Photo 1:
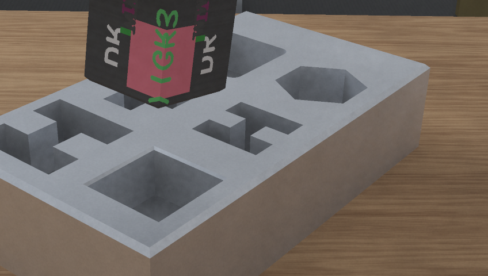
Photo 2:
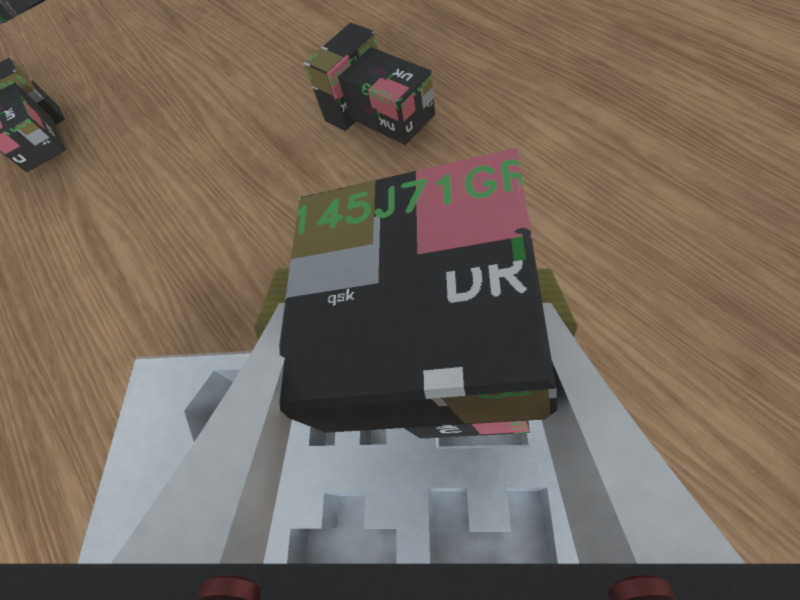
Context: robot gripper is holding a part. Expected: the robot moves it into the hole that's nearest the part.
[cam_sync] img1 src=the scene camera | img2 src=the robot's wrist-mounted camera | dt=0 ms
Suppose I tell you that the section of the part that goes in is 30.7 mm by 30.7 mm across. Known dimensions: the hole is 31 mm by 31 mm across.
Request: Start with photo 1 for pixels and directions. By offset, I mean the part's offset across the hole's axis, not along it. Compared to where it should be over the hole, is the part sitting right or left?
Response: right
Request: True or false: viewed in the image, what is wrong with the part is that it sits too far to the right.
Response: True
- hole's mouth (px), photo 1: (156, 181)
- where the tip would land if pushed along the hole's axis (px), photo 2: (470, 407)
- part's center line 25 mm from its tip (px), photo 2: (453, 356)
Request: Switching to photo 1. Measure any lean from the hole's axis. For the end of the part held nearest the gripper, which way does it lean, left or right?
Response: right
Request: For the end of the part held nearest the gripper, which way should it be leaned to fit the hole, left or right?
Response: left
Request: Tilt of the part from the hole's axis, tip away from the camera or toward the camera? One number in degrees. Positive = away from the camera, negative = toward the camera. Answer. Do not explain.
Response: -7
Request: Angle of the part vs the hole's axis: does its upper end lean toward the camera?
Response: no
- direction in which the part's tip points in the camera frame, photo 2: [0.31, 0.43, 0.85]
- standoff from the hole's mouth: 31.9 mm
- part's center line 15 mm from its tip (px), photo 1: (160, 39)
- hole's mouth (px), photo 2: (479, 400)
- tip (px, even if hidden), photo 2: (470, 383)
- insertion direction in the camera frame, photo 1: [-0.03, 0.87, 0.48]
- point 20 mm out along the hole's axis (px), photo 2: (480, 385)
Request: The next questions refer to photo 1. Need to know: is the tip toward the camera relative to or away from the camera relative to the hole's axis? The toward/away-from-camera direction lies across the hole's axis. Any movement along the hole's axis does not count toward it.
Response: away
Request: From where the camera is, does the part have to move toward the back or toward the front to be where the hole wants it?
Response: front
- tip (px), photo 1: (155, 85)
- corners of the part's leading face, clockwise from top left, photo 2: (423, 344), (513, 334), (525, 429), (425, 434)
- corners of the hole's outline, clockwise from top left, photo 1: (87, 183), (153, 147), (223, 178), (158, 219)
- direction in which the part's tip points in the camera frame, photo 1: [-0.13, 0.92, 0.36]
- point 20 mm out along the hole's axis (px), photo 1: (154, 126)
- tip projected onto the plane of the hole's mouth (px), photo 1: (157, 174)
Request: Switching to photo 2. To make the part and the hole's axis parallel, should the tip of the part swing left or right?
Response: left
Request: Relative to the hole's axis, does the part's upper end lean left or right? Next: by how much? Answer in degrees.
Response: 10° left
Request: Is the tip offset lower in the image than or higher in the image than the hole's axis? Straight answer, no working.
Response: lower
